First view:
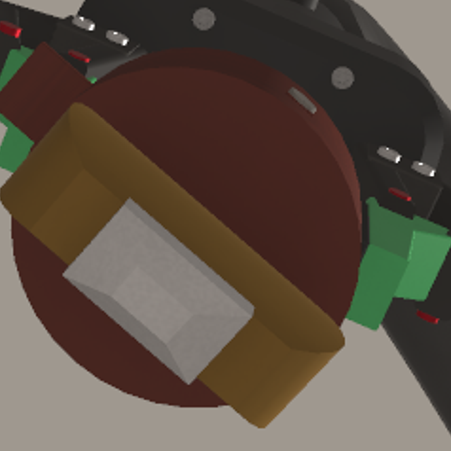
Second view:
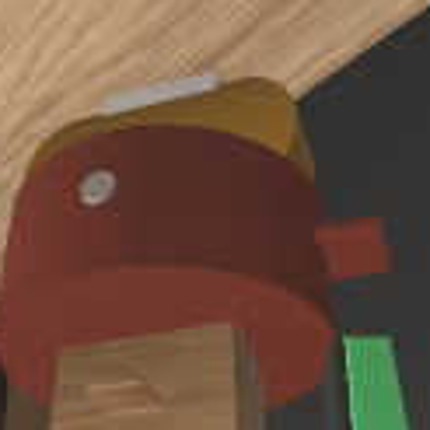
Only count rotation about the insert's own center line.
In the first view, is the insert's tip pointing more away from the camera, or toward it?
Toward
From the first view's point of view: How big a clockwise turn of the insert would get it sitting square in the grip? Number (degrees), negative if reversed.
-18
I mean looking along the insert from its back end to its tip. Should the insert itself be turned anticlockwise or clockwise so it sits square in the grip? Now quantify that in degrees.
18 deg clockwise
